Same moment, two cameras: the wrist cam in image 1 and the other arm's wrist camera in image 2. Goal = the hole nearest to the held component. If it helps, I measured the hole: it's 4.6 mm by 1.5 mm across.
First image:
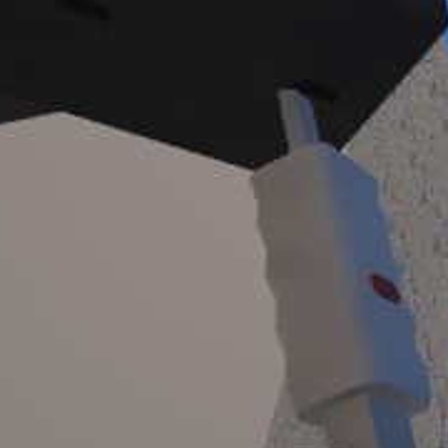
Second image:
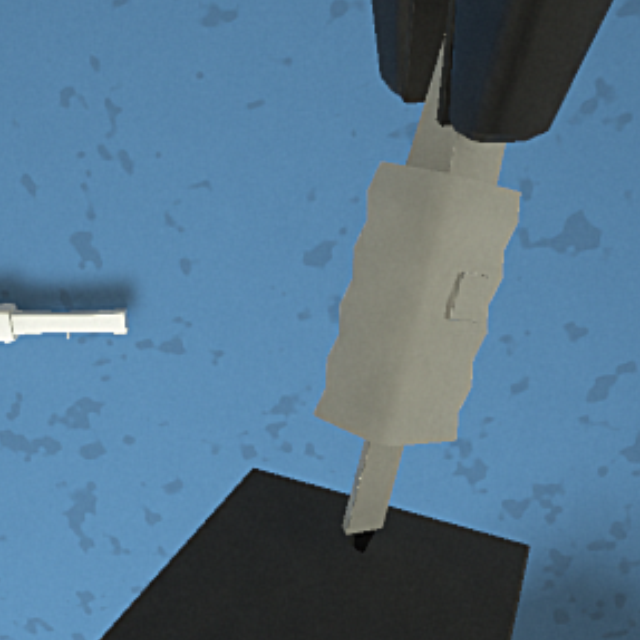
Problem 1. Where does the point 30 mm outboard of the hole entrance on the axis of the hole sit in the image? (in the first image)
(336, 433)
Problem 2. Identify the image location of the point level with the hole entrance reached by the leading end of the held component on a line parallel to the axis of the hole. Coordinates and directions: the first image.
(296, 82)
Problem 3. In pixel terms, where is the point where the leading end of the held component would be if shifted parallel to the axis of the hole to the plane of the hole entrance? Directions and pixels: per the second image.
(355, 547)
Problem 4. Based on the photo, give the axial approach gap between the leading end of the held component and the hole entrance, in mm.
1.8 mm
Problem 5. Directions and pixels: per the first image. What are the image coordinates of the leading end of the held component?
(296, 98)
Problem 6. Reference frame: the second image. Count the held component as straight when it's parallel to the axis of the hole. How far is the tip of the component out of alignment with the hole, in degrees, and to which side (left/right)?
4 degrees, left
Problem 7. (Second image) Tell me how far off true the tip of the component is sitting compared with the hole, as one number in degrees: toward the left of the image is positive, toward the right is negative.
4°
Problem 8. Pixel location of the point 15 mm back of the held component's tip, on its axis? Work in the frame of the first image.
(332, 261)
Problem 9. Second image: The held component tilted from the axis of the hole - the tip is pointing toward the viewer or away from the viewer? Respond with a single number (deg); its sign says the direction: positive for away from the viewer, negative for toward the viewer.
-10
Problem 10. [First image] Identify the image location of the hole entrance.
(315, 89)
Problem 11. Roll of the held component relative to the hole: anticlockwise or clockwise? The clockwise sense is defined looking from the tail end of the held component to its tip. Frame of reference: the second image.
Clockwise
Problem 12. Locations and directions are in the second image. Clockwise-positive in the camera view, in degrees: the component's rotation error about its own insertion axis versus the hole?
27°
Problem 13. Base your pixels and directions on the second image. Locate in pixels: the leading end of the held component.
(359, 527)
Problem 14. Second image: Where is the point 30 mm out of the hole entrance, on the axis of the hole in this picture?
(433, 140)
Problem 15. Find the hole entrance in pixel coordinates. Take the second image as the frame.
(361, 536)
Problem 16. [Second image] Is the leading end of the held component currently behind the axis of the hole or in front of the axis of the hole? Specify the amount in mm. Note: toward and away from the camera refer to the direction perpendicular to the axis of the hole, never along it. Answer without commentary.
In front, 1.9 mm
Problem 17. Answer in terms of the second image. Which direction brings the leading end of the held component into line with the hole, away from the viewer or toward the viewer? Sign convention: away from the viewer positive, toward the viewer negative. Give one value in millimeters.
1.9
